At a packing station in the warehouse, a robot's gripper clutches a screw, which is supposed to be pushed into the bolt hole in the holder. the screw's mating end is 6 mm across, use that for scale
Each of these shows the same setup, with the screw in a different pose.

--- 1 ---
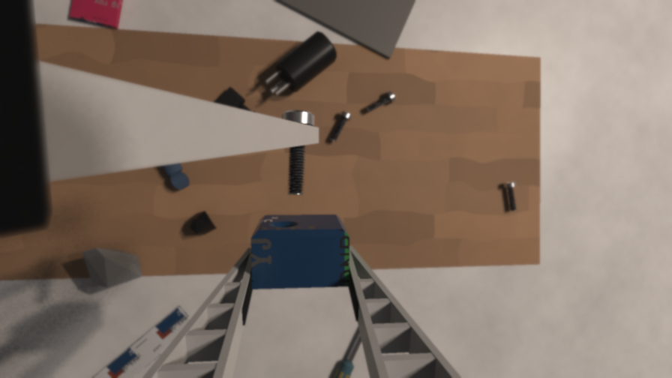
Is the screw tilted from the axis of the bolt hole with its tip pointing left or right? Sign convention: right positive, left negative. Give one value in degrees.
-3

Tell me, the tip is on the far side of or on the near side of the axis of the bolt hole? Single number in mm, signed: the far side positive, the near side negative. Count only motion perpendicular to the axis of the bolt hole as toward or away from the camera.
-1.5
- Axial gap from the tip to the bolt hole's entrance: 10.6 mm

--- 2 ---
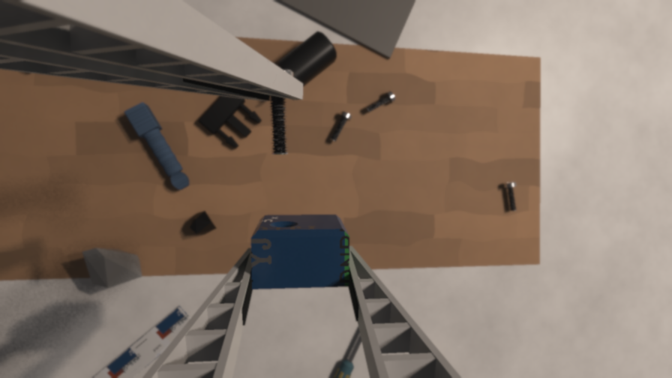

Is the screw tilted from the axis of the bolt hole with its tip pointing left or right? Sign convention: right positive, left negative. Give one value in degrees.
2

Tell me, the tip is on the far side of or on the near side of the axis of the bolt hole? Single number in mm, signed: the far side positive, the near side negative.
3.2
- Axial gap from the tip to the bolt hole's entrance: 24.4 mm

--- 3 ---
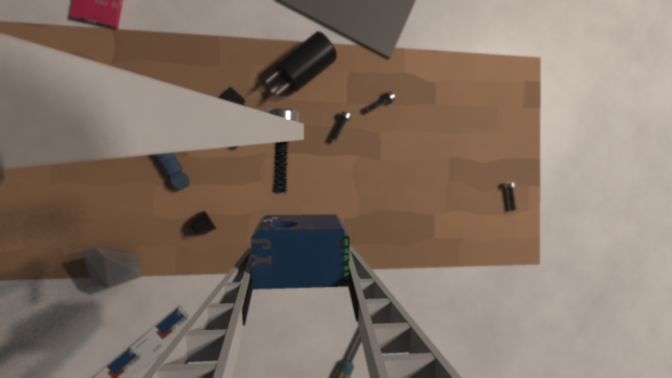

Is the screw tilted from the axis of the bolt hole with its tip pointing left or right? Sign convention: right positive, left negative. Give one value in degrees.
-2

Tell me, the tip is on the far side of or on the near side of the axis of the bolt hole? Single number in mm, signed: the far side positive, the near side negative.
-0.6
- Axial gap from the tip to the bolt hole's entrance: 11.1 mm

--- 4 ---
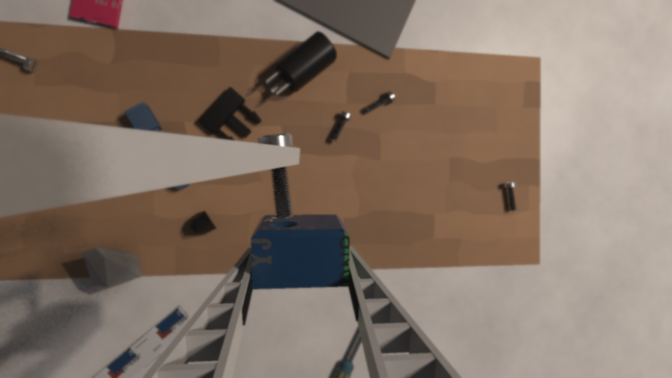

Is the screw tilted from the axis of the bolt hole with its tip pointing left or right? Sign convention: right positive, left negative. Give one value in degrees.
6

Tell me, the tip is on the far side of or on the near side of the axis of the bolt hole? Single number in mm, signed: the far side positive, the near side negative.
-2.7
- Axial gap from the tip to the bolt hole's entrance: 3.0 mm

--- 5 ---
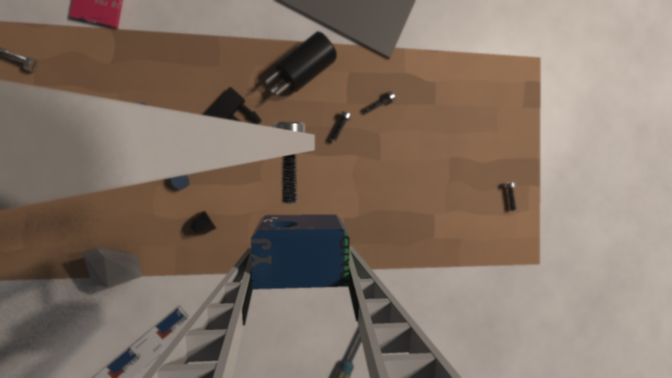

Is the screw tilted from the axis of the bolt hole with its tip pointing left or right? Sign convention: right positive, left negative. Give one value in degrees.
0

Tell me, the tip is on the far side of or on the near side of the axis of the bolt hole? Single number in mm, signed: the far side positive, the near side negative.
3.2
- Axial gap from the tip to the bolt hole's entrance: 7.2 mm

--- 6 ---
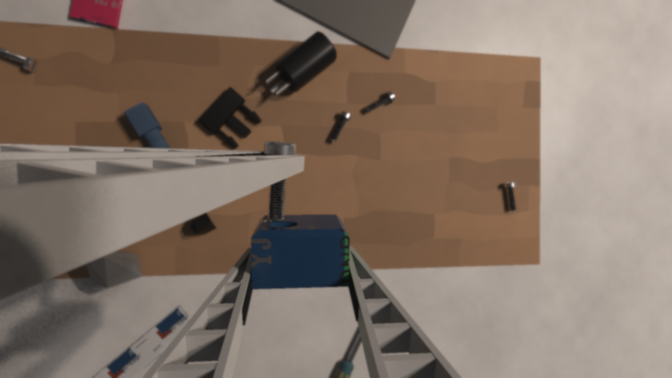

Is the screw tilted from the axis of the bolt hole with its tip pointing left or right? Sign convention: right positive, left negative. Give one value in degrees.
-4

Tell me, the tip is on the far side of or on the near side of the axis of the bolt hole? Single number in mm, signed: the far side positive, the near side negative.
7.6
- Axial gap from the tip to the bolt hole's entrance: 0.4 mm

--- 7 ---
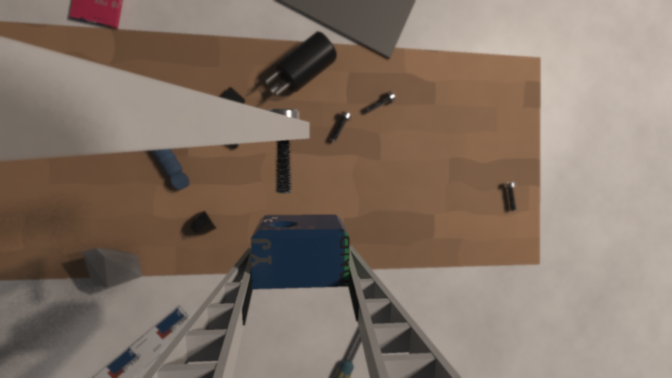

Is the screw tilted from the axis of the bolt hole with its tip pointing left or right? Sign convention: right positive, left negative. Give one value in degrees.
0

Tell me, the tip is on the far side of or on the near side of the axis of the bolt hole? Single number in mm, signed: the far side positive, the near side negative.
0.0
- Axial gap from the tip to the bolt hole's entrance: 11.3 mm
